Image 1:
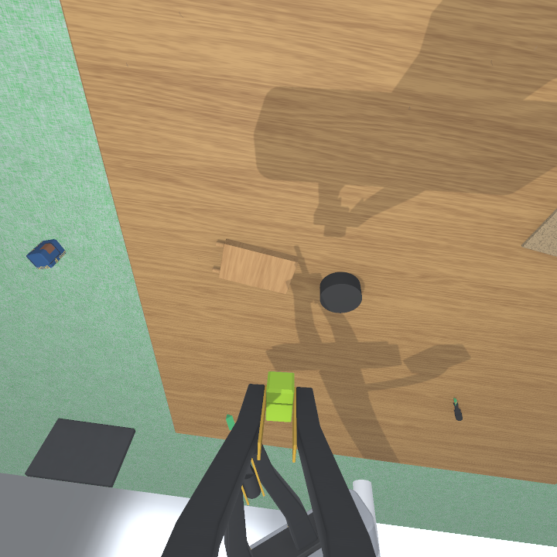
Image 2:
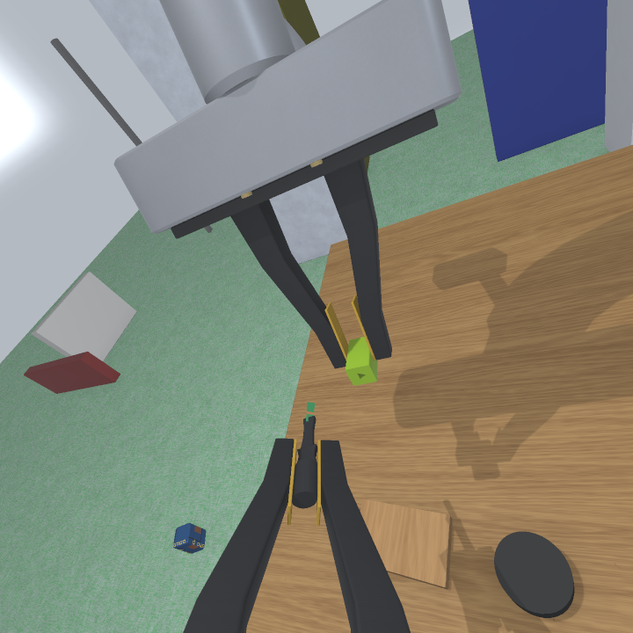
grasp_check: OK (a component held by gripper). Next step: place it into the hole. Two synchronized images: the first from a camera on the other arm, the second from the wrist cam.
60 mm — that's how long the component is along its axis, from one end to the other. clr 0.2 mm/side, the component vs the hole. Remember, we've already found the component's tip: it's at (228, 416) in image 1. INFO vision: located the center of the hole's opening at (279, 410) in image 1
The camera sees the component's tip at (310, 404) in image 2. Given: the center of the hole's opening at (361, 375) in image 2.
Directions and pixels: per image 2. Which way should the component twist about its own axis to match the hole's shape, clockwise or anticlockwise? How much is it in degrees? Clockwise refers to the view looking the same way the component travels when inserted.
Unclear from this view: somewhere between 7.0° clockwise and 28.0° anticlockwise. A closer look or another angle would help.
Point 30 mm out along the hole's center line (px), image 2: (356, 425)
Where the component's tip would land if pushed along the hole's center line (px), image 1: (227, 403)
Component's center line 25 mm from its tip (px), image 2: (308, 436)

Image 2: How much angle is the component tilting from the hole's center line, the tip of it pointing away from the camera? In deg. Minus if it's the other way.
18.5
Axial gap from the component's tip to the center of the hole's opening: 11.2 mm
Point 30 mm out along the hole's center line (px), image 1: (277, 441)
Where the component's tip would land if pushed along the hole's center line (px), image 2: (314, 387)

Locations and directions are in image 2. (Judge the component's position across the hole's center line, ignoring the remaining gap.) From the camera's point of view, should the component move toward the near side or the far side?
Toward the near side.

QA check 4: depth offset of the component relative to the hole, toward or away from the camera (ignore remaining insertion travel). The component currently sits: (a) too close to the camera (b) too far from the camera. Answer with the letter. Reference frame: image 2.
b
